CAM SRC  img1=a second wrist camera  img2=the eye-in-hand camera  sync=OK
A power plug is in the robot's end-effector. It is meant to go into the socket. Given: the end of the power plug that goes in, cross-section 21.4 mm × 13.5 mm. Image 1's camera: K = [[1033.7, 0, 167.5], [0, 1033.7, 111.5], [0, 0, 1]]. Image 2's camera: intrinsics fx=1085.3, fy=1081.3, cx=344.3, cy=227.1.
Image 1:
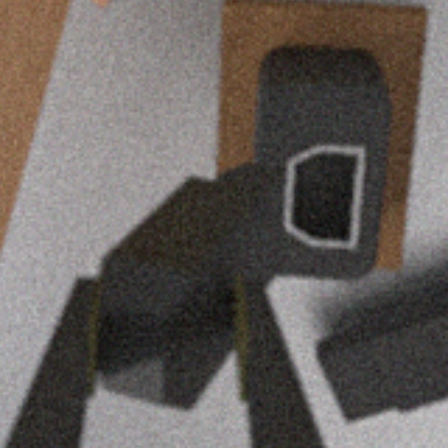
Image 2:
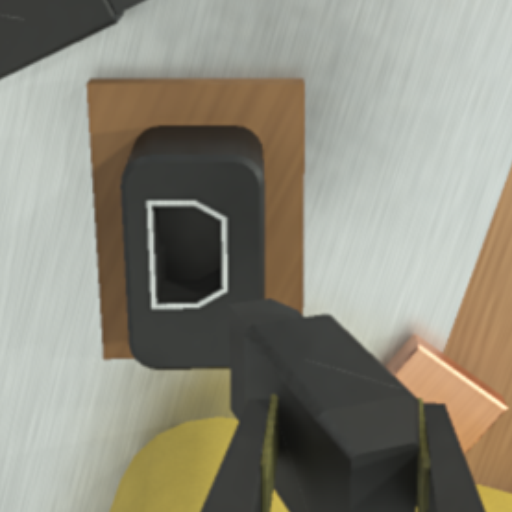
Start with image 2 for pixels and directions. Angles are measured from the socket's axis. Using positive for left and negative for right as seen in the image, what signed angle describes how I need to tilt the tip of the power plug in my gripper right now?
-18°

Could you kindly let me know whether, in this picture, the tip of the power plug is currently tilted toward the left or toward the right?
The tip is tilted toward the left.

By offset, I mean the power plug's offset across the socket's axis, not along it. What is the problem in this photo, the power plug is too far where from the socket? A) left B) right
B

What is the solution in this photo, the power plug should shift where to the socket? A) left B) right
A

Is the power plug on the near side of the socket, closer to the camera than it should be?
No

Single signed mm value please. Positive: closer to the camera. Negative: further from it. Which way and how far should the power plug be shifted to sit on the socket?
8

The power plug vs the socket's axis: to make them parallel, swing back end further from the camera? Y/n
yes

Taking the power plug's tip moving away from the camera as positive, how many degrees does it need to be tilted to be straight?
-2°

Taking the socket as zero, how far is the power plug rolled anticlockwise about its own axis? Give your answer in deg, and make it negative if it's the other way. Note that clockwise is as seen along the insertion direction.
0
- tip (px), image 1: (252, 212)
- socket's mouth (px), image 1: (323, 196)
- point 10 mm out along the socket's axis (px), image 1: (324, 216)
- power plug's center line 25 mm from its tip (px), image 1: (202, 270)
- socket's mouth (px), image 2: (188, 255)
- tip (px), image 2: (263, 351)
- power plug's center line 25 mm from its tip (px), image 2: (313, 411)
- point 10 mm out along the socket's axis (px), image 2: (185, 273)
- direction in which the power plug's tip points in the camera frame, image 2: [-0.39, -0.30, 0.87]
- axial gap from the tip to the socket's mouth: 28 mm
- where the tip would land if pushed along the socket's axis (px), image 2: (262, 292)
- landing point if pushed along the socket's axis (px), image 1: (256, 156)
